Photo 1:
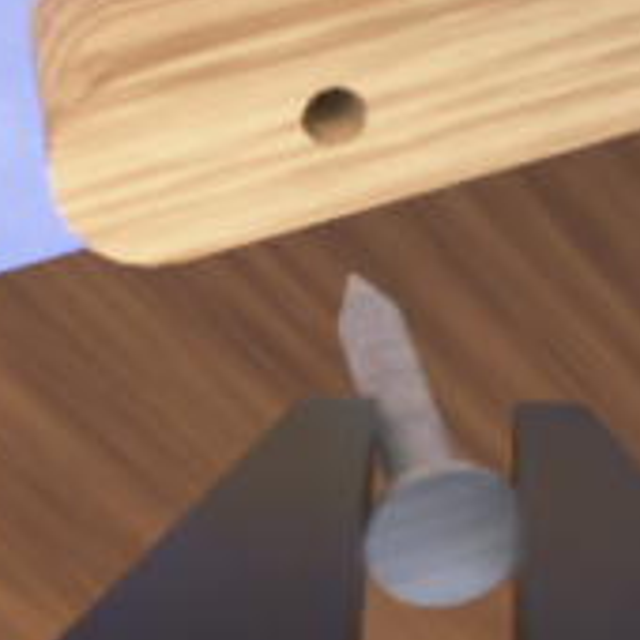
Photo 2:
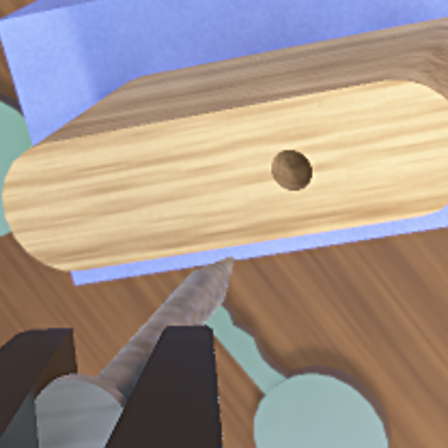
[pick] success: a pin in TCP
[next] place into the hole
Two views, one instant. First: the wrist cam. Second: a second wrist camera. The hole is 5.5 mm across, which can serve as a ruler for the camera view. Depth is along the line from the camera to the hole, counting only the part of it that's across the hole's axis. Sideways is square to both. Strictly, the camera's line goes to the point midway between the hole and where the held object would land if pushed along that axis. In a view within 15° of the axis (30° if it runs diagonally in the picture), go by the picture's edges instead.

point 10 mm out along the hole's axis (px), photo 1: (355, 174)
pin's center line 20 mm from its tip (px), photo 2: (149, 353)
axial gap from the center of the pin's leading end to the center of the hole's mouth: 25.4 mm
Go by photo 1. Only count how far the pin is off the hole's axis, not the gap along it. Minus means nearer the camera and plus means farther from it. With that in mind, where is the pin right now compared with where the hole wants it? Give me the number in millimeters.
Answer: -0.9 mm
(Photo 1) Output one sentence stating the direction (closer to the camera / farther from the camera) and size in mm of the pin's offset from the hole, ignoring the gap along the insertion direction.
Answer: The pin is 0.9 mm closer to the camera.
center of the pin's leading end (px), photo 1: (353, 277)
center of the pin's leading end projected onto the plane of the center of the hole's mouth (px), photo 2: (313, 171)
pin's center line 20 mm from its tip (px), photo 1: (405, 423)
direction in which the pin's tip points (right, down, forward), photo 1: [-0.22, -0.44, 0.87]
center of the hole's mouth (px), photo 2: (291, 170)
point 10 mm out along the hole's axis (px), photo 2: (261, 201)
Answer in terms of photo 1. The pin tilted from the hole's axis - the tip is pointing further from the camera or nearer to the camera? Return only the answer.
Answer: further
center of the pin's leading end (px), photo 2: (231, 259)
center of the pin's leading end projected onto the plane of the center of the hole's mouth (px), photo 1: (300, 119)
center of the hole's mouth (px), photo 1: (334, 117)
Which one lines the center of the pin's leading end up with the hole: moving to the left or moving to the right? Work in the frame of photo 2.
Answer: left
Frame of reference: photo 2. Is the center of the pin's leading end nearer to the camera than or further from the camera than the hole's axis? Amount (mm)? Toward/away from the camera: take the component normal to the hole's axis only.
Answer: nearer, 1.9 mm
